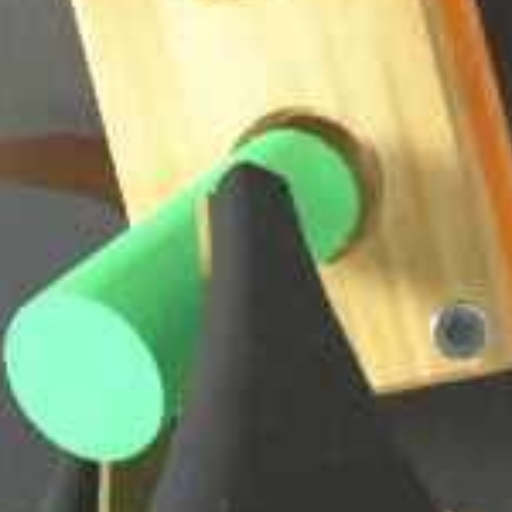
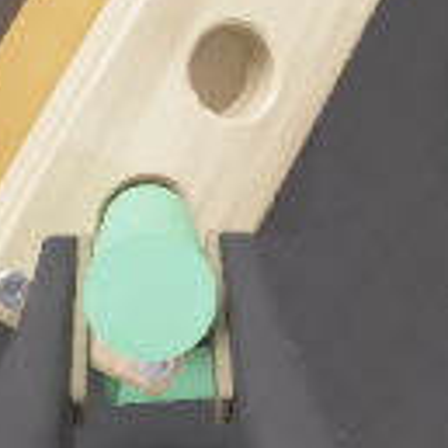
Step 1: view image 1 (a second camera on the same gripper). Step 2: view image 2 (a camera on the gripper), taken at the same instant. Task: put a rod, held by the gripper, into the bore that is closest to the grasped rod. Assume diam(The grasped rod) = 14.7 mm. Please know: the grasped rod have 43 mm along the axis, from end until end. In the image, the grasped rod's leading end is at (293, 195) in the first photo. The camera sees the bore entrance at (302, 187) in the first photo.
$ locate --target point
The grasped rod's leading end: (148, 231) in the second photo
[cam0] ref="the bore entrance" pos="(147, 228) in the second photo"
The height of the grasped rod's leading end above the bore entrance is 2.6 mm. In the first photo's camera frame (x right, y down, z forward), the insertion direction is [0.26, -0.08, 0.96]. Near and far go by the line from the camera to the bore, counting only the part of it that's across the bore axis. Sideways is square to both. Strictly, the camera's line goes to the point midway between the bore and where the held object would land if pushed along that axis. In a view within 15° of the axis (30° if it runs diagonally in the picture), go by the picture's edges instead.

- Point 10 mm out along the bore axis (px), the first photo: (286, 196)
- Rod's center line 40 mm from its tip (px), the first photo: (101, 361)
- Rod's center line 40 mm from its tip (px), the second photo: (149, 291)
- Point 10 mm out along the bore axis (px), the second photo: (170, 238)
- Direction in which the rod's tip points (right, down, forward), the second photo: [-0.01, -0.12, 0.99]
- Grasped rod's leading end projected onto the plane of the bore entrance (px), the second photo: (143, 228)
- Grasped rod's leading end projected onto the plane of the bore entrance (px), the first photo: (297, 192)

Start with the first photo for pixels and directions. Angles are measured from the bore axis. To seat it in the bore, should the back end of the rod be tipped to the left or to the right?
right

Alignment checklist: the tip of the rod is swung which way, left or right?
right

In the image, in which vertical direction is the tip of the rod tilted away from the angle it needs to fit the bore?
Up

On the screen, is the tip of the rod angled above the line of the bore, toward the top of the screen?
Yes
